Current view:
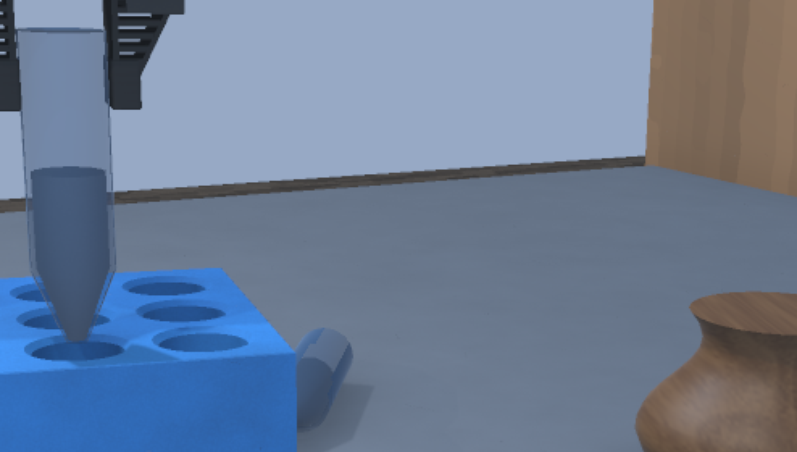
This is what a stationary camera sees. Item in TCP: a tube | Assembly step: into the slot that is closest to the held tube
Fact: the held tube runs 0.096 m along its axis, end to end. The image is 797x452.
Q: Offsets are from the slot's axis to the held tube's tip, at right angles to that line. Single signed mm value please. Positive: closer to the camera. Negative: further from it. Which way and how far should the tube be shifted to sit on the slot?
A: 6.1
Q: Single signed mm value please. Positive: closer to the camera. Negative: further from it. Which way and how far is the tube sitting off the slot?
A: -6.1
